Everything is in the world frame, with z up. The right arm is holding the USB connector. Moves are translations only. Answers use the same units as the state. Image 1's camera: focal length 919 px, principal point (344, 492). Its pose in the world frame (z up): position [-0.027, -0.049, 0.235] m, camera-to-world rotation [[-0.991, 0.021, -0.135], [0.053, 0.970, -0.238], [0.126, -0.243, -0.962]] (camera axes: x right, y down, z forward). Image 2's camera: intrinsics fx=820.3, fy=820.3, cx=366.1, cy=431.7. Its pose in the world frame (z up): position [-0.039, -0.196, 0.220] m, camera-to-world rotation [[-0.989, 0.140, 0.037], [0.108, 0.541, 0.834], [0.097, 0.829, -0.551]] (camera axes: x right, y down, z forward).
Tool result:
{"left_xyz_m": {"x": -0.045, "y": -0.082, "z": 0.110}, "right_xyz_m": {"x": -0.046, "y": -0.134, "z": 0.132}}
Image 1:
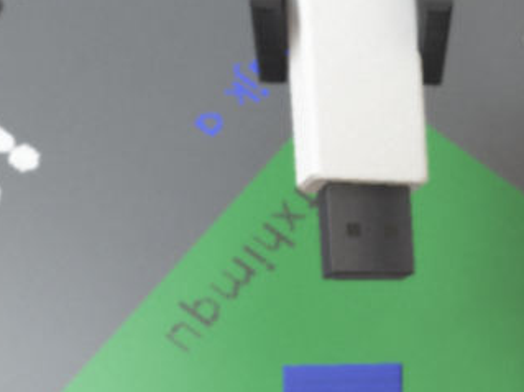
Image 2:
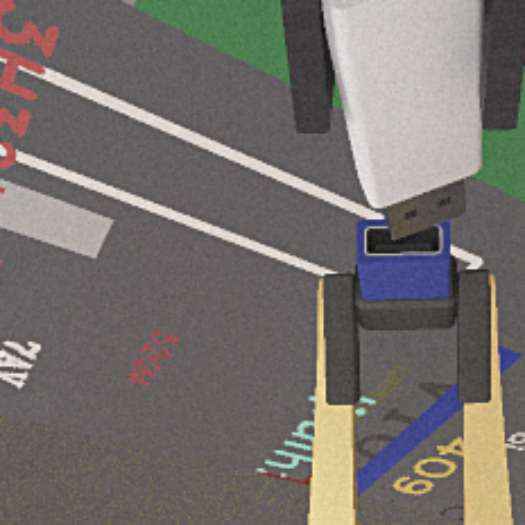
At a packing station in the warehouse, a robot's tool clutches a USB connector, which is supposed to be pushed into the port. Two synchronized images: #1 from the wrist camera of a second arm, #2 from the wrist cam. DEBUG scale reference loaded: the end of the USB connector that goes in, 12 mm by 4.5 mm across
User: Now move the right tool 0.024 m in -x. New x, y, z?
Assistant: {"x": -0.070, "y": -0.134, "z": 0.132}
